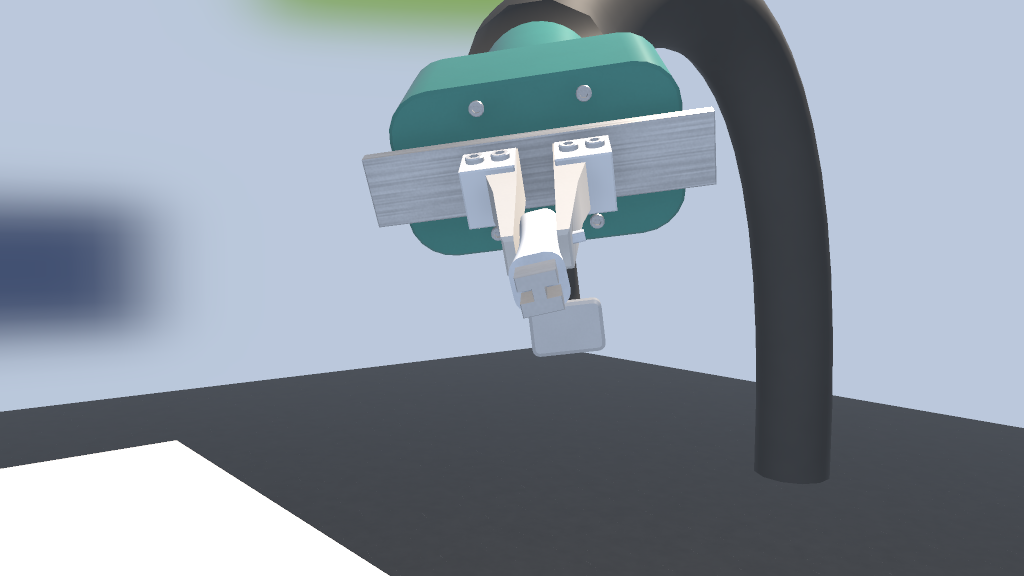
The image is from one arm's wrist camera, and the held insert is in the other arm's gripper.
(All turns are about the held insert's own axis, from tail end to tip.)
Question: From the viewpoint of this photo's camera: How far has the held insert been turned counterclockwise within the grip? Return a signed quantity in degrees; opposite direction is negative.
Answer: 6
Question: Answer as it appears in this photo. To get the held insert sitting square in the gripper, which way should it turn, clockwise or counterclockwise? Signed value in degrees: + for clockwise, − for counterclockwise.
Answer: 6
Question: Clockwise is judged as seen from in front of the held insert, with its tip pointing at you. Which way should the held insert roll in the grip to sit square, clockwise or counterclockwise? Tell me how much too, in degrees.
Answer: Clockwise, 6 degrees
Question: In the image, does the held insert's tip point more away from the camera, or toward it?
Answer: Toward
